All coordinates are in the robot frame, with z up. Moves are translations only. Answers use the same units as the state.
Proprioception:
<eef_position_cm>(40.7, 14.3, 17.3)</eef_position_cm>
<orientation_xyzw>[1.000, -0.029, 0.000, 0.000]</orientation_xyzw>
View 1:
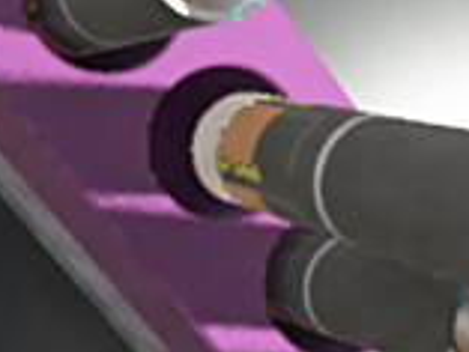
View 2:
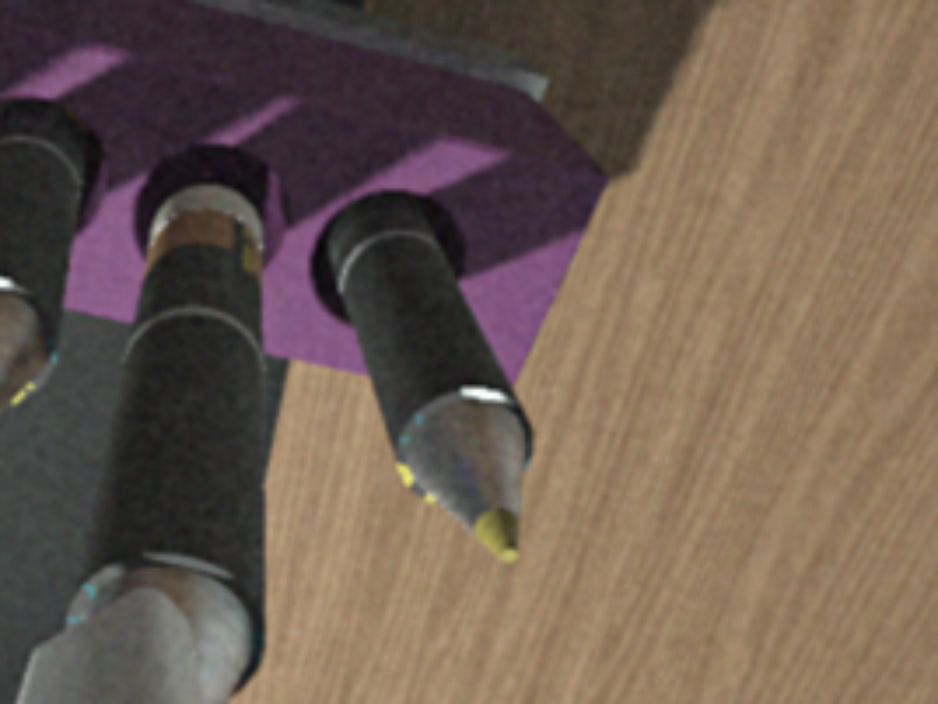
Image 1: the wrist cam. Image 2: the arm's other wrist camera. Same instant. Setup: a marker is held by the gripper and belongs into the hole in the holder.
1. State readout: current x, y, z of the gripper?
(40.7, 14.3, 17.3)
